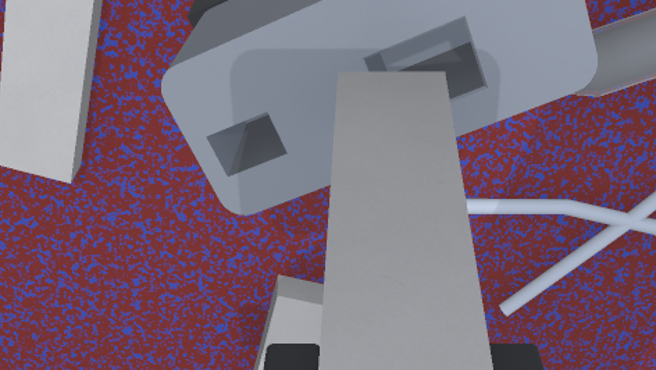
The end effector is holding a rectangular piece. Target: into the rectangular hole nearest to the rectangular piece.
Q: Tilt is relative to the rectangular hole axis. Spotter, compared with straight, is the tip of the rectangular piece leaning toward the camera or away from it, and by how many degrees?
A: Toward the camera, 5.4°

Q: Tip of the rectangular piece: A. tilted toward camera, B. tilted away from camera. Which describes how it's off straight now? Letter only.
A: A

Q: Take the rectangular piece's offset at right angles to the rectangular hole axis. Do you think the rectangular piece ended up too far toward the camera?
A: No

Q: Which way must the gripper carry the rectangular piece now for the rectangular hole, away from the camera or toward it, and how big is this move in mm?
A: Toward the camera, 4.3 mm.

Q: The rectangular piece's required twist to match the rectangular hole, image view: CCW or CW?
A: CCW

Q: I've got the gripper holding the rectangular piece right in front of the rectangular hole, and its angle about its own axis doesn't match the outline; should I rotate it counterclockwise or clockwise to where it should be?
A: Rotate it 22.5° counterclockwise.
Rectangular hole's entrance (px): (424, 73)
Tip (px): (390, 106)
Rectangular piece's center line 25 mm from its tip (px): (392, 153)
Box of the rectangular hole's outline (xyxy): [364, 19, 484, 123]
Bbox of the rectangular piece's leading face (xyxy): [338, 71, 445, 138]
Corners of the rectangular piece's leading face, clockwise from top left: (338, 71), (445, 71), (440, 138), (339, 138)
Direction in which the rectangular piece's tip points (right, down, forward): [0.01, -0.68, 0.73]
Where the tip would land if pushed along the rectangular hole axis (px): (390, 93)
